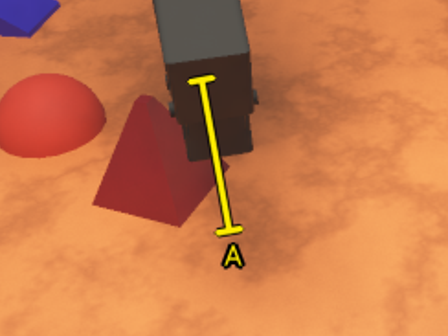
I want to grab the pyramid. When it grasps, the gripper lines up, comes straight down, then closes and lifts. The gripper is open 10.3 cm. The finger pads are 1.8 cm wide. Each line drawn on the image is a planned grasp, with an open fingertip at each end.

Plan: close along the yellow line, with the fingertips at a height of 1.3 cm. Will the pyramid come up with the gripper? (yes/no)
no
